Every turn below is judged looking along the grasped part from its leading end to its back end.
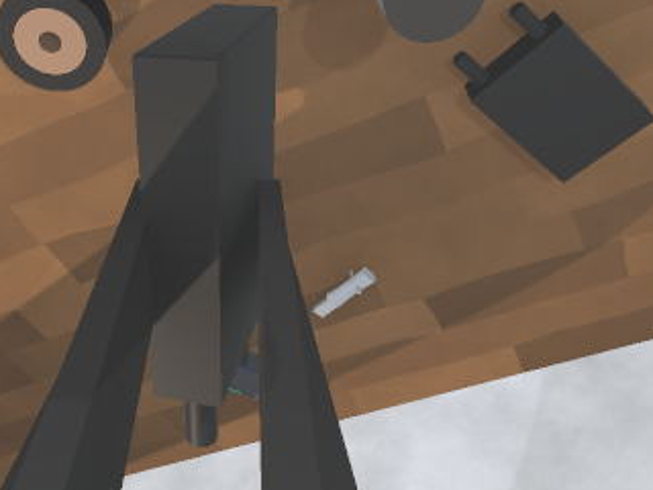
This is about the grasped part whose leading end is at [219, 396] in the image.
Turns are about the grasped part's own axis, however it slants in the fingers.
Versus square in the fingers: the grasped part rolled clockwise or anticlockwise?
anticlockwise
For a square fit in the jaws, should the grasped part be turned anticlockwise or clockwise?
clockwise
